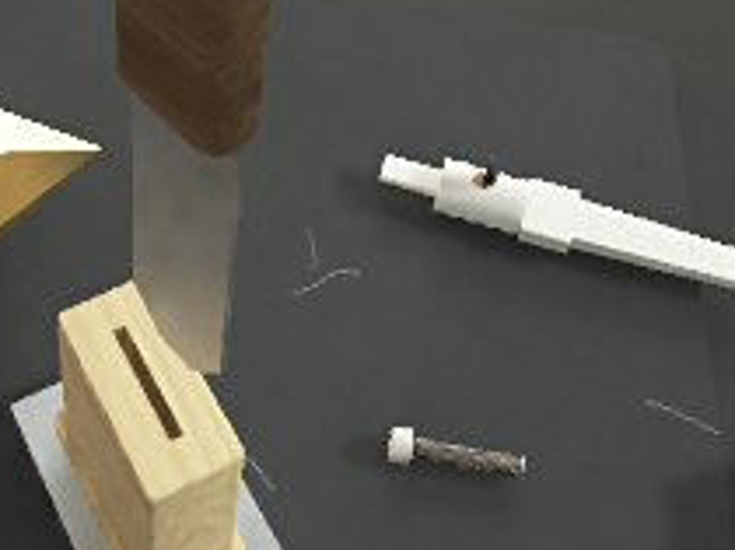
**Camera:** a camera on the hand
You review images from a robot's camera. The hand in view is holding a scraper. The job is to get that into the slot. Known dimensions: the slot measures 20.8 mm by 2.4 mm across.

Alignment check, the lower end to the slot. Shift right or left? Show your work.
Lower end at (177, 352), slot at (147, 381)
Gap along the axis ≈ 10.2 mm
Pushed straight in, it lands at (175, 385)
Its miss has a component of 28.6 px right
Scale that way ≈ 6.42 px/mm
Offset = 28.6 / 6.42 = 4.5 mm
Final answer: Left
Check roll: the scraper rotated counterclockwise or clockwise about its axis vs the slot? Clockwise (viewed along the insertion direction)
Counterclockwise
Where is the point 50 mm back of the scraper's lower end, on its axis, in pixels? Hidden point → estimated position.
(184, 148)
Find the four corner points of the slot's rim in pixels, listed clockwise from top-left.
(111, 331), (125, 325), (184, 435), (170, 442)
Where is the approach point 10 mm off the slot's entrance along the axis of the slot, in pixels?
(147, 348)
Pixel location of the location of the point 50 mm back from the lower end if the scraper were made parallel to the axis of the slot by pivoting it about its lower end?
(184, 148)
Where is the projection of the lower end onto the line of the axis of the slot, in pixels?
(147, 348)
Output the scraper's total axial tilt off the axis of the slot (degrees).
0°
